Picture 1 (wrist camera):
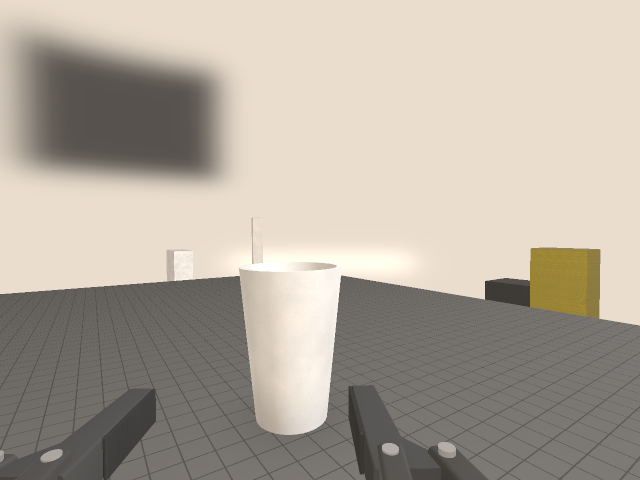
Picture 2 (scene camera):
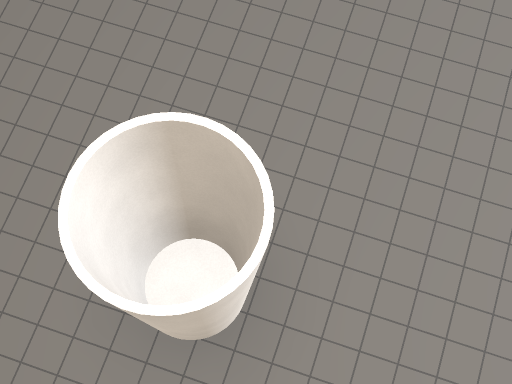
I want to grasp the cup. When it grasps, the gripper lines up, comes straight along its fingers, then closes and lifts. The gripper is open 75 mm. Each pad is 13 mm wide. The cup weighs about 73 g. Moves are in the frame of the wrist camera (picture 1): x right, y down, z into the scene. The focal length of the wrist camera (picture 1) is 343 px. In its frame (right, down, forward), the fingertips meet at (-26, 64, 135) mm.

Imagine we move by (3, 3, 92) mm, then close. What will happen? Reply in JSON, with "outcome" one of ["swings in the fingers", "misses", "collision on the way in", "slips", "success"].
{"outcome": "slips"}
